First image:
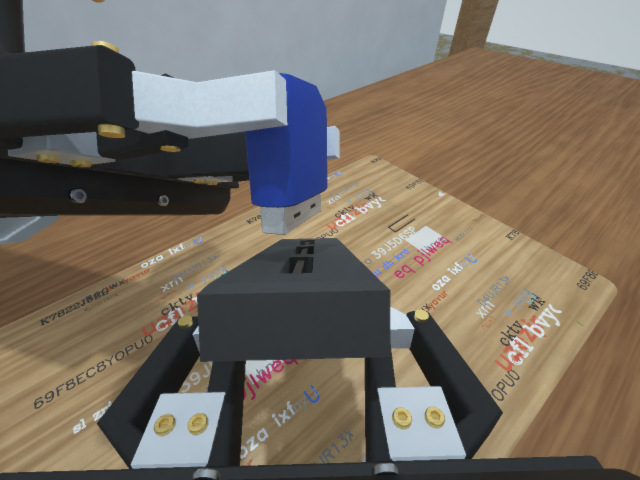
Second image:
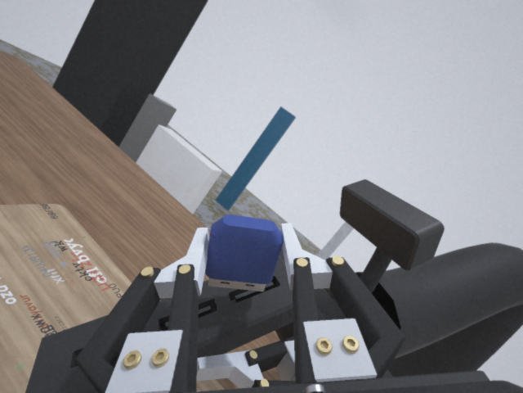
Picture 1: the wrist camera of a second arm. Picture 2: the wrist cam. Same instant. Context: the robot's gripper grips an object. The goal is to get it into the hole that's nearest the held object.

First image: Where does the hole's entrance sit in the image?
[298, 263]
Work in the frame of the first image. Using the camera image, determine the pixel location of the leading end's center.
[295, 220]
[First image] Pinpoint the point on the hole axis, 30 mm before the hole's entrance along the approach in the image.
[296, 159]
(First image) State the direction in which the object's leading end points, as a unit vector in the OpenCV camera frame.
[0.02, 0.95, 0.32]
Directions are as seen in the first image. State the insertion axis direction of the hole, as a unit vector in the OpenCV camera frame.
[0.02, 1.00, 0.07]
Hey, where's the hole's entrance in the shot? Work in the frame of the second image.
[254, 289]
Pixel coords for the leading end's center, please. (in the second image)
[236, 283]
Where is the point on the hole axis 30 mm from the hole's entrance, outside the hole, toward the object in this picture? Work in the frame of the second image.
[252, 252]
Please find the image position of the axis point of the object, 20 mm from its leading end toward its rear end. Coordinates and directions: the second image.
[242, 255]
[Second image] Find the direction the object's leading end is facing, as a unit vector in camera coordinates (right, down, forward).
[-0.20, 0.88, 0.44]
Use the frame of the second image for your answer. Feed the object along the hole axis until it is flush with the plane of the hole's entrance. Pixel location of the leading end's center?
[238, 298]
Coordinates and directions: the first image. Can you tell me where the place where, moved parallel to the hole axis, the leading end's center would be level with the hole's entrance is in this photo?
[296, 258]
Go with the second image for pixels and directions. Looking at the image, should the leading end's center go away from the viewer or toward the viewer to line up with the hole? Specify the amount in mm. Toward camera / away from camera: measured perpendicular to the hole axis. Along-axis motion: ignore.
Away, 5 mm
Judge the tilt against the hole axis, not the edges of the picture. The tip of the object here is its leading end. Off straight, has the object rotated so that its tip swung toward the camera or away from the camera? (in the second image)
Toward the camera
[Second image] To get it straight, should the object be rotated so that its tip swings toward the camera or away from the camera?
Away from the camera
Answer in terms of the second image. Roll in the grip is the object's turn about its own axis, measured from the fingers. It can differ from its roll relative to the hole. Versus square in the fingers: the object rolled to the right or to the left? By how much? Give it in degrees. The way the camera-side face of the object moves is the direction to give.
Right, 1°
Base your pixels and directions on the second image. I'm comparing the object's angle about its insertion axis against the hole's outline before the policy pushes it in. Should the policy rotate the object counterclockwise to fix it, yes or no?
Yes.
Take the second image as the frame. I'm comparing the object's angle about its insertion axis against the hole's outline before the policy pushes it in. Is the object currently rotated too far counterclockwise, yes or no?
No.
